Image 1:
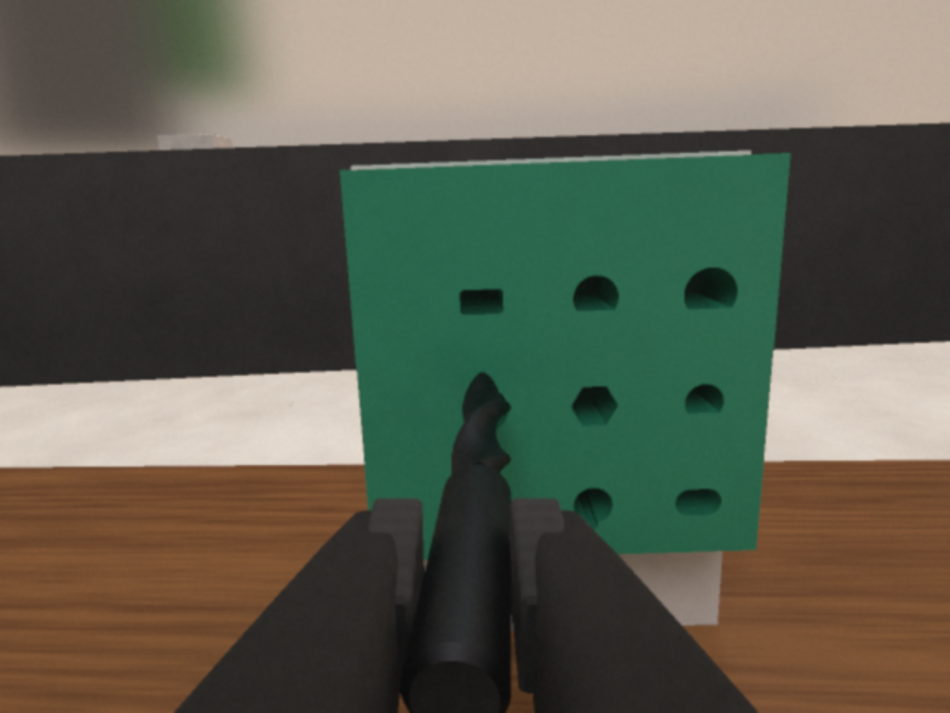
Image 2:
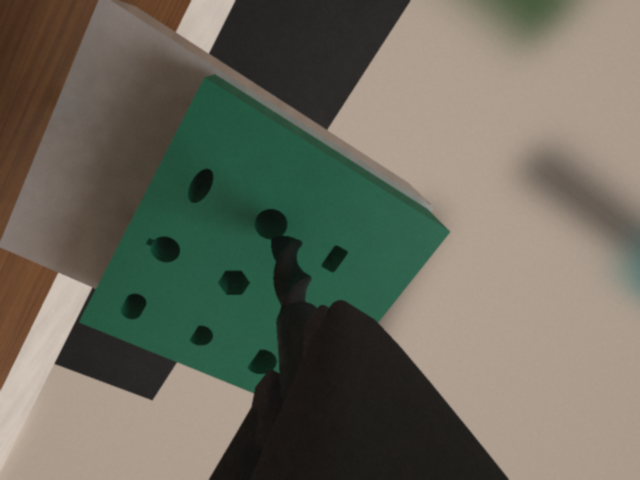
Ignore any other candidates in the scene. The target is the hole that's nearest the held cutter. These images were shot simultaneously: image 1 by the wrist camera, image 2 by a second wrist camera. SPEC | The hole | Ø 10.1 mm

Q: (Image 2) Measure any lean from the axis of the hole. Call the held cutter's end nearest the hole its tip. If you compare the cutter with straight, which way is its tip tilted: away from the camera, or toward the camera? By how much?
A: Away from the camera, 3 degrees

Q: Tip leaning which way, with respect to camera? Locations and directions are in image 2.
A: Away from the camera.

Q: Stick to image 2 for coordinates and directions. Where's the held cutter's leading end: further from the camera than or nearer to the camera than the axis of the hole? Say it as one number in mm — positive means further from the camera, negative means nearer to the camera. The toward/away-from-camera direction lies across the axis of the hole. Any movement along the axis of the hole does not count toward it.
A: 3.7

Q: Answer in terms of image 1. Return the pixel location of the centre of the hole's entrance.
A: [484, 409]

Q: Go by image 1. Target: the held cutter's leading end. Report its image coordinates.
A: [488, 392]

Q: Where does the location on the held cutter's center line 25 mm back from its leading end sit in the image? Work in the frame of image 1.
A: [483, 440]

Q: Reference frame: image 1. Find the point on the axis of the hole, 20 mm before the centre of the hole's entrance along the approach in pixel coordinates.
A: [487, 446]

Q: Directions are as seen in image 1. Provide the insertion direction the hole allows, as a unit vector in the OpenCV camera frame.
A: [0.00, -0.24, 0.97]

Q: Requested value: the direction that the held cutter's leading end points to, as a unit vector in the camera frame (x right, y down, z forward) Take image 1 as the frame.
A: [0.07, -0.25, 0.97]

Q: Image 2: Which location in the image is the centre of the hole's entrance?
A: [271, 224]

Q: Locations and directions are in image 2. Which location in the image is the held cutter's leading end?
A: [286, 242]

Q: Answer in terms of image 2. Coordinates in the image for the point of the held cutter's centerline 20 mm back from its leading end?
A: [291, 270]

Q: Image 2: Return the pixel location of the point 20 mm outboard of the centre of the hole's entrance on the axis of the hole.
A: [270, 252]

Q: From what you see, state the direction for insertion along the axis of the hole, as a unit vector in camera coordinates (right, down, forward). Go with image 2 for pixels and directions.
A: [-0.09, -0.39, 0.91]

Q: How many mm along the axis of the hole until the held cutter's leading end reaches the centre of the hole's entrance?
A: 5.5 mm

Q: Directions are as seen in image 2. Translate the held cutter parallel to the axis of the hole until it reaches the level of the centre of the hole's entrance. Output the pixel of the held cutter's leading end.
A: [285, 235]

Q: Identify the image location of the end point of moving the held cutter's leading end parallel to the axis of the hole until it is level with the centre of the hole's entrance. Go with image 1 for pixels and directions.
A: [487, 384]

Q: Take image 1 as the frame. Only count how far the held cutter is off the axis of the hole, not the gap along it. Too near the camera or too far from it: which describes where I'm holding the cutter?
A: Too near the camera.
